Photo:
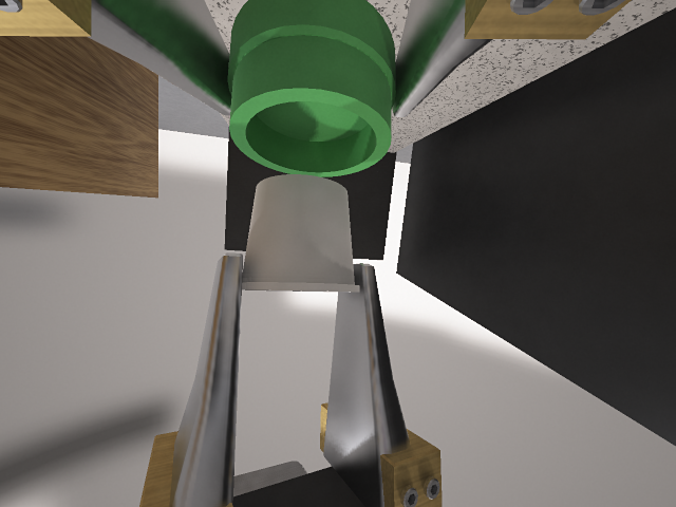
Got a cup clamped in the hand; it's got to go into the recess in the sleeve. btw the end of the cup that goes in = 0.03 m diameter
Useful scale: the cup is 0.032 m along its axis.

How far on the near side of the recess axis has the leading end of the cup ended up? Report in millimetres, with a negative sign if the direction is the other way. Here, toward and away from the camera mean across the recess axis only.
-6.4
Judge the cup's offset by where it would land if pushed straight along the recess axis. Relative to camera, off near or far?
Far
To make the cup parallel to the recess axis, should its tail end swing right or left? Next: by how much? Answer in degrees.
0°
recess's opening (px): (312,145)
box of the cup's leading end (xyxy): [256, 174, 347, 207]
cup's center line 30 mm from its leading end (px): (299,283)
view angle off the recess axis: 61°
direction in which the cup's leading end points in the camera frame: [0.02, -0.99, 0.14]
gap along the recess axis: 13.9 mm
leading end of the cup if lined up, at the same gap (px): (311,186)
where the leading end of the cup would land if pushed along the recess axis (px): (304,154)
